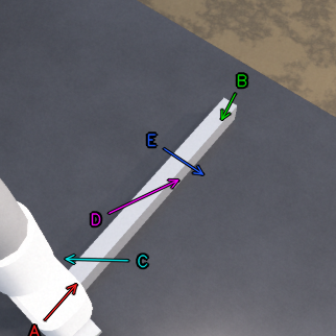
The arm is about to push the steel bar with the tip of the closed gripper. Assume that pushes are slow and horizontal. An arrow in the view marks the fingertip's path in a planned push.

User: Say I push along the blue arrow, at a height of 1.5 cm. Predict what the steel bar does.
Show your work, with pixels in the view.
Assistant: The push goes from [164, 148] to [202, 174].
In the view, it goes mostly right.
The center of mass is at [157, 189].
The push's line passes above the center of mass.
Pushing right, above the center of mass, turns it clockwise.
Answer: It slides, and turns clockwise by about 20° (seen from above).
